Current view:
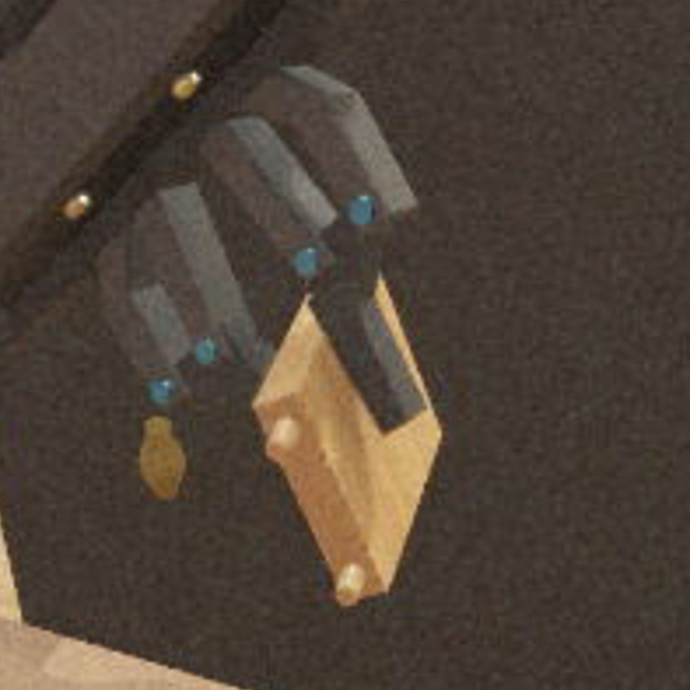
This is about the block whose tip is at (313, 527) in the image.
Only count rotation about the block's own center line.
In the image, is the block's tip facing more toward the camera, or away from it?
toward
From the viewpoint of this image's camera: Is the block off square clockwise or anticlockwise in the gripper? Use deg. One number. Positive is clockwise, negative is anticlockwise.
19
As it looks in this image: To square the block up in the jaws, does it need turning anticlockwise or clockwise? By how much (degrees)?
19 deg anticlockwise
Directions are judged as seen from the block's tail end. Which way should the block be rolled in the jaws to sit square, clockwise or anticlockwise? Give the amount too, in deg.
19 deg clockwise
